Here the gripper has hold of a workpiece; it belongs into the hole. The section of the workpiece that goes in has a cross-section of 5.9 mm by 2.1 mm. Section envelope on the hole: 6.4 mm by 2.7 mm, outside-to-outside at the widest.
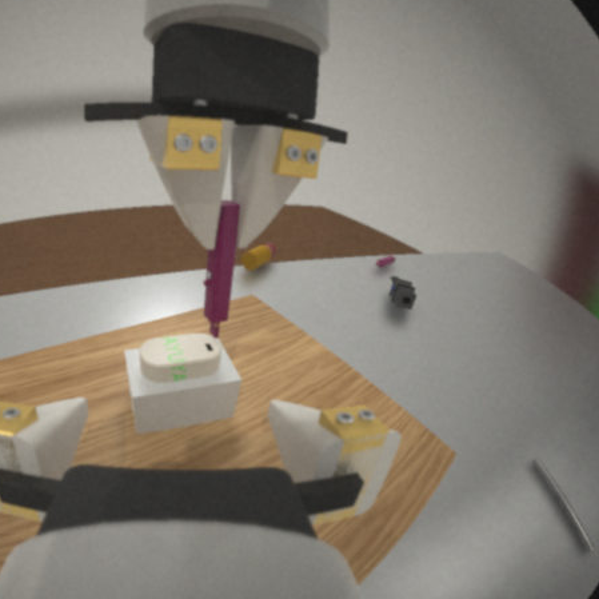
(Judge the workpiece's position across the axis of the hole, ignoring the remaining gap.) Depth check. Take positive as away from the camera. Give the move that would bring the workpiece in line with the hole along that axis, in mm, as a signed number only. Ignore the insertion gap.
+4
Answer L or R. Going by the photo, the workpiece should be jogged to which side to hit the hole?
L
